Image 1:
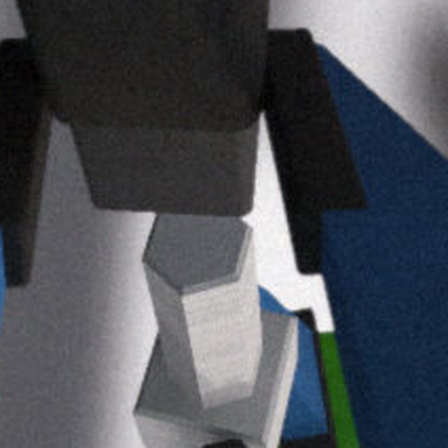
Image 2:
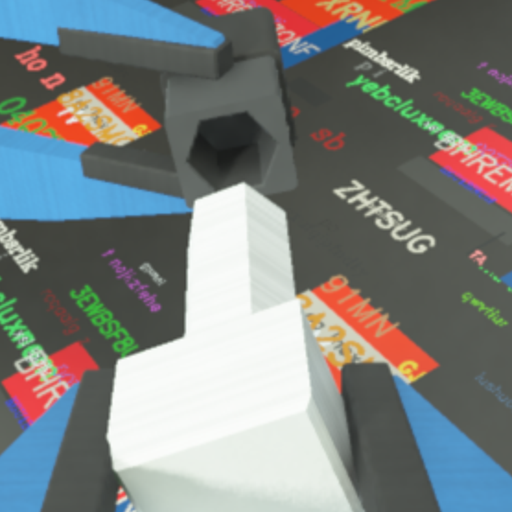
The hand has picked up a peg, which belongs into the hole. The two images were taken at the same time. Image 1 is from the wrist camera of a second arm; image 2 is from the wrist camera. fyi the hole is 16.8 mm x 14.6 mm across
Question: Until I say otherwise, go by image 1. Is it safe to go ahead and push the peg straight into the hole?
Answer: Not yet. Twist the peg 10° clockwise, as seen from its rear end. Then push it straight in.
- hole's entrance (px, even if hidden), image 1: [180, 134]
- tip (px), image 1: [197, 240]
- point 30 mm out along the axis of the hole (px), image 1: [197, 246]
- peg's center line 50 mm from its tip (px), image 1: [217, 375]
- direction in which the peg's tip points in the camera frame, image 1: [-0.09, -0.61, -0.79]
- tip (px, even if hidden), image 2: [236, 226]
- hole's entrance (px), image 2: [232, 153]
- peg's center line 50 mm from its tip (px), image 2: [243, 425]
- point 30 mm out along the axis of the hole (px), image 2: [236, 232]
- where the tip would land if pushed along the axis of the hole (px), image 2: [232, 153]
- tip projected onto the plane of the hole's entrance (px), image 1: [180, 134]

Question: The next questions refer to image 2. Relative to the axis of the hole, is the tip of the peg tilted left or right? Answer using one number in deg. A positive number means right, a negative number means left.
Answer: 1

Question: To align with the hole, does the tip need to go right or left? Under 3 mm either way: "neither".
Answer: neither
